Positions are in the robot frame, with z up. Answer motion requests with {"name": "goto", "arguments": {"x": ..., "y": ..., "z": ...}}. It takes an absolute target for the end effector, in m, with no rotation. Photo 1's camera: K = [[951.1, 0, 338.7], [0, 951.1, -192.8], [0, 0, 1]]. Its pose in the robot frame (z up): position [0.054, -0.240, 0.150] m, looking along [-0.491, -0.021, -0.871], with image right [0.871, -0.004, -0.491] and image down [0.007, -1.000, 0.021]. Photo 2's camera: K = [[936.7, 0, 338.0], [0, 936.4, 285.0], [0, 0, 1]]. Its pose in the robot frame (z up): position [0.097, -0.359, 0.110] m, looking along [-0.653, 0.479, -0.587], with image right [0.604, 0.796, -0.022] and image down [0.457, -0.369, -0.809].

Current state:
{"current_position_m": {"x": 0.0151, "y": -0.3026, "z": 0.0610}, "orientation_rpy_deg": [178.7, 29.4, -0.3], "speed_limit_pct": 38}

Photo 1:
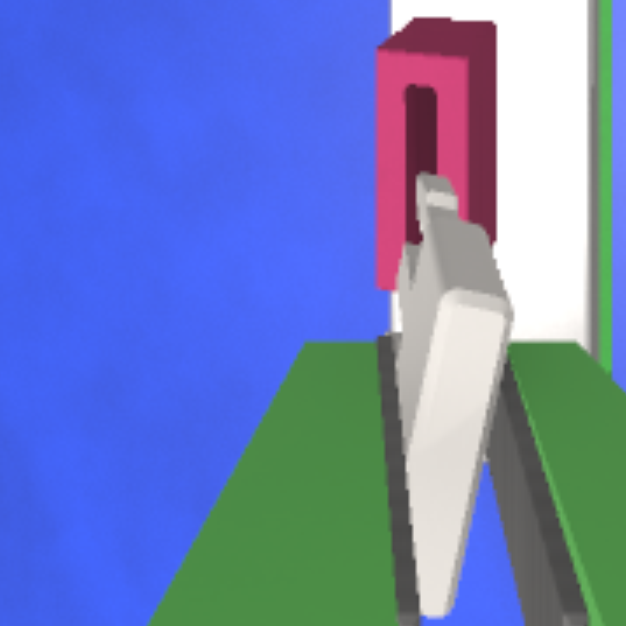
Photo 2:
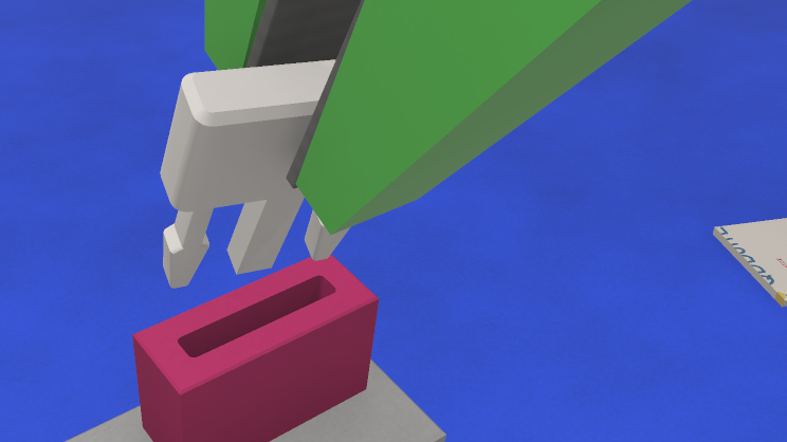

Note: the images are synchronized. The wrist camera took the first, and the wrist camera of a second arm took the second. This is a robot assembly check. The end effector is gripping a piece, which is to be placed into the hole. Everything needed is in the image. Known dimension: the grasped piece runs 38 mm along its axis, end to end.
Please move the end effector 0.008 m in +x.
{"name": "goto", "arguments": {"x": 0.0231, "y": -0.3026, "z": 0.0610}}
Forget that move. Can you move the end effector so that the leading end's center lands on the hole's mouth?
{"name": "goto", "arguments": {"x": 0.0087, "y": -0.2978, "z": 0.0452}}
